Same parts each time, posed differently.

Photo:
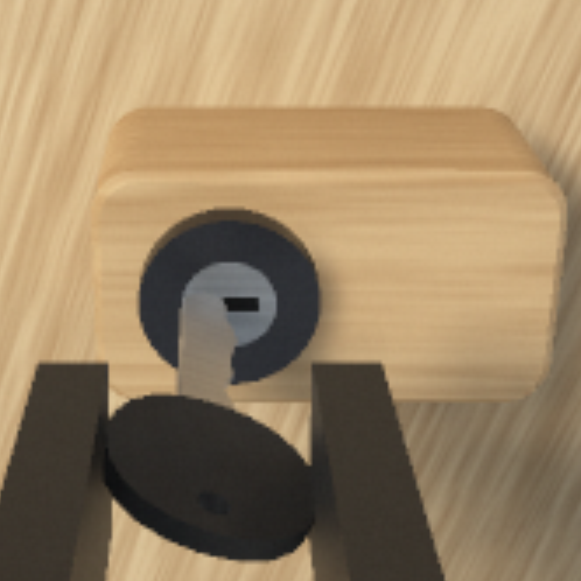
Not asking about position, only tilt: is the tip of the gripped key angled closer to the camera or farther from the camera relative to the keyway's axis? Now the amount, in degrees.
0 degrees
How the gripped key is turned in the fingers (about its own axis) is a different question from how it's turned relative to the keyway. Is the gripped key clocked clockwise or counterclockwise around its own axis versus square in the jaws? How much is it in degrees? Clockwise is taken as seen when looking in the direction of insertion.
19 degrees clockwise
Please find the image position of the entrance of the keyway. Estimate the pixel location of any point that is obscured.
(229,305)
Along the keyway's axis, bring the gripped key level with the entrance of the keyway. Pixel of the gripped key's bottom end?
(211,291)
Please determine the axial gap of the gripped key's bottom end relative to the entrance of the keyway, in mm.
3.5

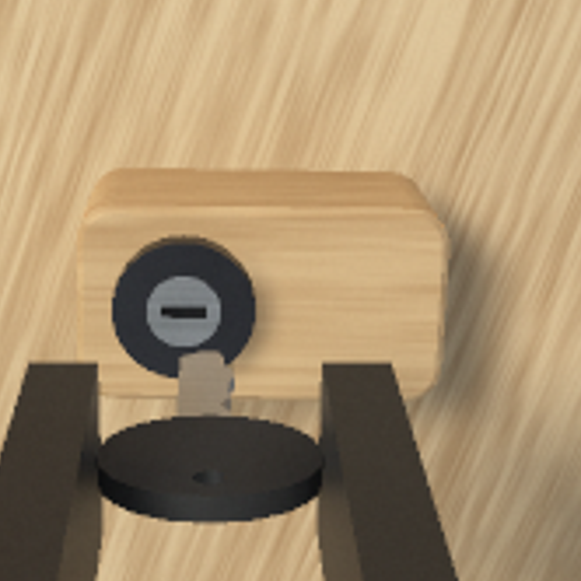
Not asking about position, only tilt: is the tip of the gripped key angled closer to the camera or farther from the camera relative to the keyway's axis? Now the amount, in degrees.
6 degrees farther
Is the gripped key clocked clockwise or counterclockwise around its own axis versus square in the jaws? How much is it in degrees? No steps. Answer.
0 degrees
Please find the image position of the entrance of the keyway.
(183,312)
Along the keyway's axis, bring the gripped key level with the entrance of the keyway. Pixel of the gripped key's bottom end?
(209,257)
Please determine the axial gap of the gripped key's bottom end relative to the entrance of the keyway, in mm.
52.8
